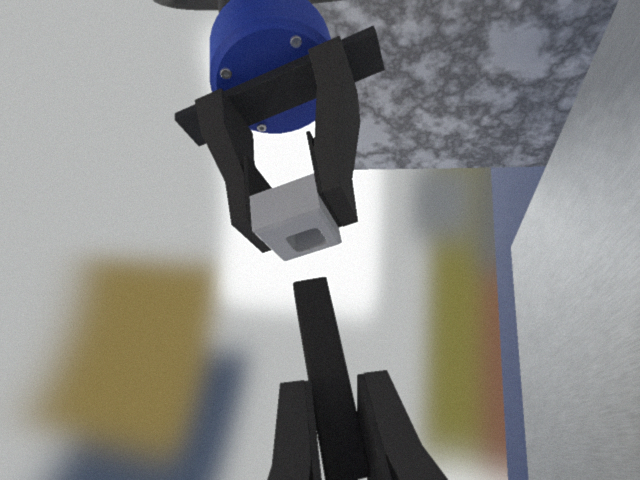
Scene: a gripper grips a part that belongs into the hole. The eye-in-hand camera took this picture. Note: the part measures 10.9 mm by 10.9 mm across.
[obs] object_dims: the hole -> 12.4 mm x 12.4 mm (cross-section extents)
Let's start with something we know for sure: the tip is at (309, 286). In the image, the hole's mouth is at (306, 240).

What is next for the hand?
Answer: Tilt the part's tail end 2° left, pivoting on its tip. Twist it 21° counterclockwise, as seen from its tail end. Shift the part 1 mm right and 4 mm to the far side. Then guide it straight in.
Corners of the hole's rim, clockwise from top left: (284, 238), (317, 227), (328, 243), (297, 253)
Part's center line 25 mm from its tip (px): (325, 364)
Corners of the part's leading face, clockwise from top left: (292, 281), (327, 275), (326, 290), (293, 295)
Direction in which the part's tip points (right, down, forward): [-0.19, -0.84, 0.51]
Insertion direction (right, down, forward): [-0.15, -0.84, 0.52]
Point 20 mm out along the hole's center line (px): (315, 291)
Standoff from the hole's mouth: 20 mm
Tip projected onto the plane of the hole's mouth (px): (301, 235)
